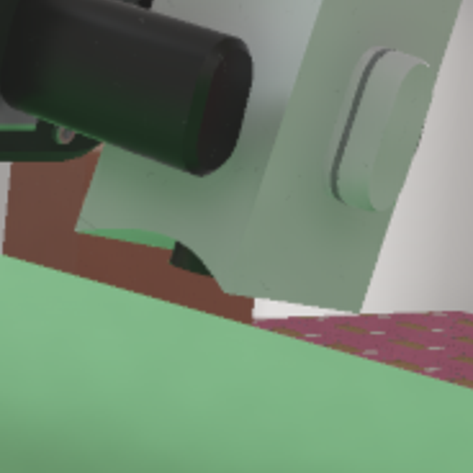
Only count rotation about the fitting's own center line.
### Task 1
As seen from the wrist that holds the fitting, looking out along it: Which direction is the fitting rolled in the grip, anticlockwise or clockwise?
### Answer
anticlockwise

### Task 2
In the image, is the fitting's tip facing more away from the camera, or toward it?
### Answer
toward

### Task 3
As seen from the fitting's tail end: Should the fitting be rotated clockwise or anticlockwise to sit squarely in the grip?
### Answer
clockwise
